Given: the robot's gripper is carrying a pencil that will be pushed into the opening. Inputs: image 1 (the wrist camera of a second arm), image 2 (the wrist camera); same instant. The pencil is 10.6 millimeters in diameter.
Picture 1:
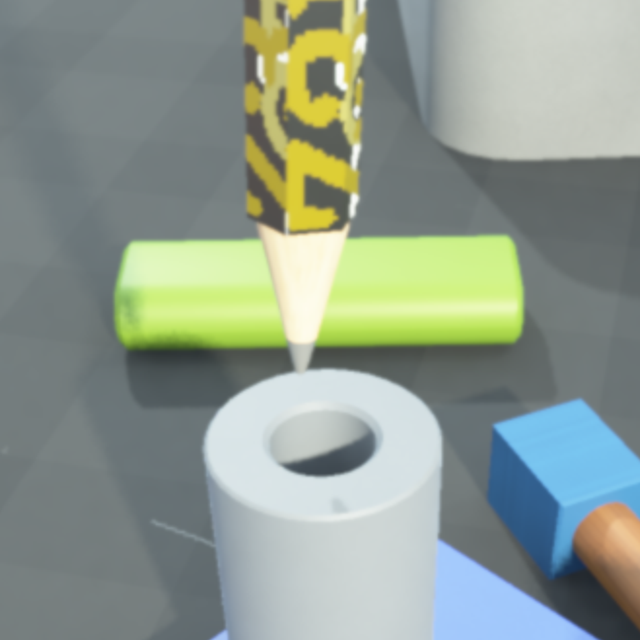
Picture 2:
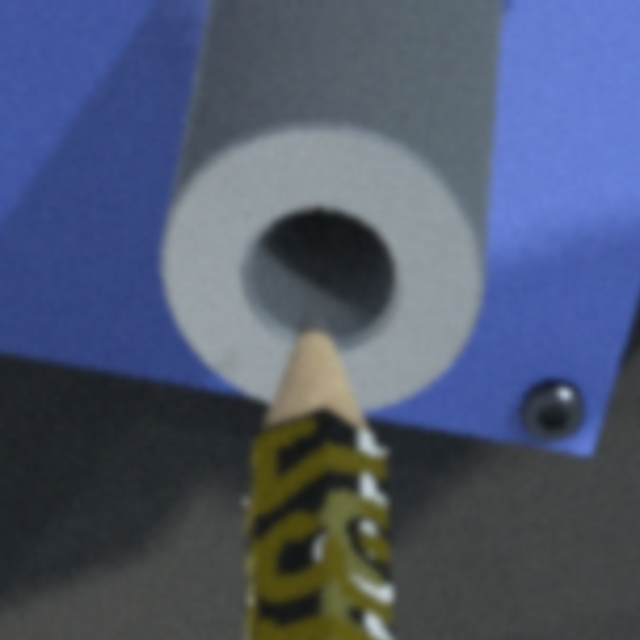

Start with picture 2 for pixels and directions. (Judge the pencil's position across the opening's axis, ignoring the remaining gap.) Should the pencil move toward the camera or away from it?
away
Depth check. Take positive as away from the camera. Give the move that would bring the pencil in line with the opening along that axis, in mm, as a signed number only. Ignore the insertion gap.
+2.4
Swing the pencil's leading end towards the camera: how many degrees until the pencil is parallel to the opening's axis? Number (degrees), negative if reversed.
1
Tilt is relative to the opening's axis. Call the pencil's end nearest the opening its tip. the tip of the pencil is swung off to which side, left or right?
left
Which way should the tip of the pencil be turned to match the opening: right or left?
Right
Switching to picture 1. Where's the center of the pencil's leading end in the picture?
(300, 371)
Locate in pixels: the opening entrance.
(322, 437)
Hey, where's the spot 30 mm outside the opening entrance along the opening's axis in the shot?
(311, 175)
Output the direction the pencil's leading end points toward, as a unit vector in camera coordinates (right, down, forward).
[-0.04, 0.77, 0.64]
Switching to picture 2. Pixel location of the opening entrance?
(322, 280)
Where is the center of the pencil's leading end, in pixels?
(312, 314)
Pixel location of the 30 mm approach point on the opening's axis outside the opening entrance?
(288, 544)
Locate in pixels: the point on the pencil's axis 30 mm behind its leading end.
(317, 593)
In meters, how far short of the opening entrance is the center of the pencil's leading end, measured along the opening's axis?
0.0076 m
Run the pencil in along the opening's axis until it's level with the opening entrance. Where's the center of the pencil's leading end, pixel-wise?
(321, 251)
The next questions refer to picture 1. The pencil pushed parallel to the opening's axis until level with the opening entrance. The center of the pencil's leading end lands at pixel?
(303, 430)
